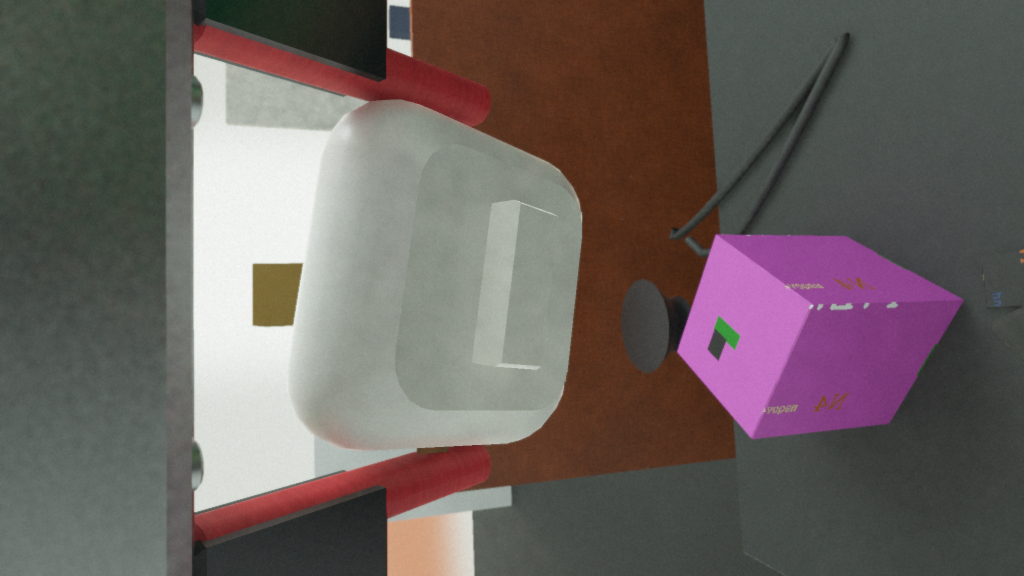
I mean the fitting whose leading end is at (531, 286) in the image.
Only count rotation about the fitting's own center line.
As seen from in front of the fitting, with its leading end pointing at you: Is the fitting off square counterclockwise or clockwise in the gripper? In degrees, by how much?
9 deg clockwise
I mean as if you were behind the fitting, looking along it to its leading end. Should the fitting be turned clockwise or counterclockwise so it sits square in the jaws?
clockwise
